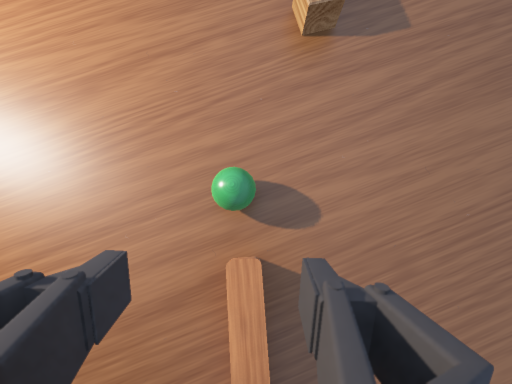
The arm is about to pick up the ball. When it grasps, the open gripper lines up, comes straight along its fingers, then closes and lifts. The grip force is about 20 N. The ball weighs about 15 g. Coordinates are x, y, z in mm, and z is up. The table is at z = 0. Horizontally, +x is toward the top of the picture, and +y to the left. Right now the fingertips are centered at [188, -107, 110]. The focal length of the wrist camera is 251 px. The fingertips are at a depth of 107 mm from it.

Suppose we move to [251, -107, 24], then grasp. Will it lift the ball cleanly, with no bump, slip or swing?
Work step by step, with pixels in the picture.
Open fingertips: [188, 181] and [278, 184]
Their height above the table: 24 mm
Way in: clear.
The fingers overlap it by 14 mm from their tips.
Width at the pads: 35 mm
Once gripped, the pads press on it about 10° from head-on.
Weight: about 15 g
Center of mass: [233, 188]
The pads can hold that.
Answer: Yes

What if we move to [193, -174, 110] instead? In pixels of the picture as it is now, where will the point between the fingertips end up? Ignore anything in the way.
[370, 268]

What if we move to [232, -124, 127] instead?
[253, 171]

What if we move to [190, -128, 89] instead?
[261, 268]

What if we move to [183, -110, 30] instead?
[234, 270]

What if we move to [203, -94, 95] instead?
[194, 244]

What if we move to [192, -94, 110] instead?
[183, 270]

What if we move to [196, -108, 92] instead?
[221, 257]
